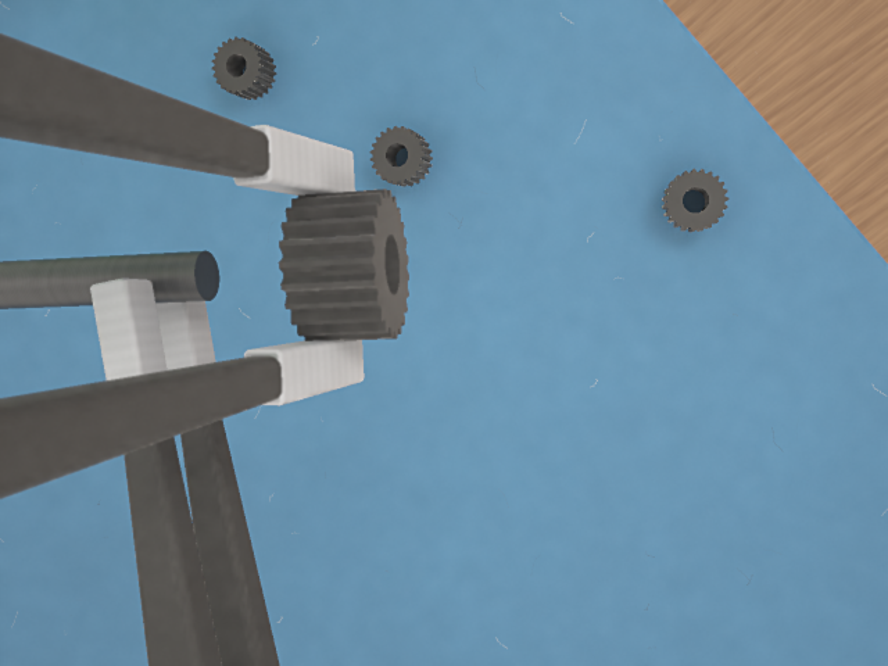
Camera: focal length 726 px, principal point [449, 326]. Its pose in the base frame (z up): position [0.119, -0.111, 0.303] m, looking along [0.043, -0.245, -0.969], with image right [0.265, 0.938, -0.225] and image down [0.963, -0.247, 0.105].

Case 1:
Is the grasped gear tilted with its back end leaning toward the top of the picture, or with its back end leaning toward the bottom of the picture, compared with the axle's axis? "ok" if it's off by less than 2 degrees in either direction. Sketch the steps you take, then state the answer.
Leading end at [307, 268]
10 mm back along its center line: [358, 266]
If it were straight, that would be at [358, 266]
The difference has a component of 0.3 px toward the top of the picture
At about 5.36 px/mm, that's 0.3 / 5.36 = 0.1 mm
Its back end leans asin(0.1 / 10) = 1° that way, so its leading end points toward the bottom of the picture
Final answer: ok
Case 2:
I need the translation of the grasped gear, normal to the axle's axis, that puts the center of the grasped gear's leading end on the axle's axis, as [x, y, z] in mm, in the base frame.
[0.4, -0.2, -2.3]
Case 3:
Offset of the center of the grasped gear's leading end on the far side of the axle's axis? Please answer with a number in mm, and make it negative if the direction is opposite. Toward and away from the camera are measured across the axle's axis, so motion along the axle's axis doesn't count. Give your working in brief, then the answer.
Leading end at [307, 268], axle at [207, 275]
Gap along the axis ≈ 21.8 mm
Pushed straight on, it lands at [201, 273]
Its miss has a component of 5.9 px to the near side
Scale that way ≈ 2.55 px/mm
Offset = 5.9 / 2.55 = 2.3 mm
Final answer: -2.3
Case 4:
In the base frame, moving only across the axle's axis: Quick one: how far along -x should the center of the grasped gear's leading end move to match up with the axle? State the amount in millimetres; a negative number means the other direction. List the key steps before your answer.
Move toward the bottom of the picture ≈ 0.5 mm, along [0.97, -0.22, 0.01]
Move to the far side ≈ 2.3 mm, along [0.00, -0.06, -1.00]
x: 0.5 × 0.97 + 2.3 × 0.0 = 0.5 mm
Final answer: -0.5
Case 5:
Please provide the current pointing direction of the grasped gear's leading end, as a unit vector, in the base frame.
[-0.22, -0.97, 0.06]
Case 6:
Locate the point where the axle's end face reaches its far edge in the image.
[219, 275]
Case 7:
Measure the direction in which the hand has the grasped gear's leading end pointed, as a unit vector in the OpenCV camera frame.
[-0.99, 0.04, 0.17]
